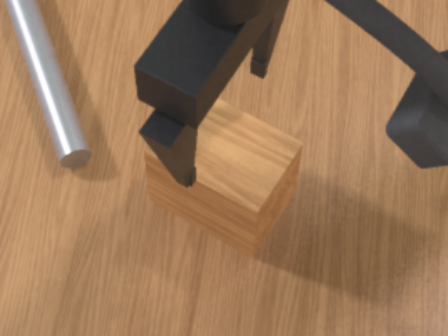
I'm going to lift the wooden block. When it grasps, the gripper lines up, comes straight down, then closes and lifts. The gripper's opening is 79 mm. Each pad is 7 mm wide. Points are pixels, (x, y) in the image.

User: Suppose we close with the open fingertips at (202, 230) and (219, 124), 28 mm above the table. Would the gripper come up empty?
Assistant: No.
